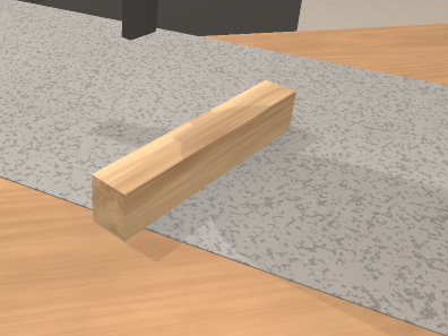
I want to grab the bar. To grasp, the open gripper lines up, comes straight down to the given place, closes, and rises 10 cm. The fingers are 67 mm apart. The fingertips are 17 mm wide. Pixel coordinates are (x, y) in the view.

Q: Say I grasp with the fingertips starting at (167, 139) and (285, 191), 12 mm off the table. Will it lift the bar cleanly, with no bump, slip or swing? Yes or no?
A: Yes
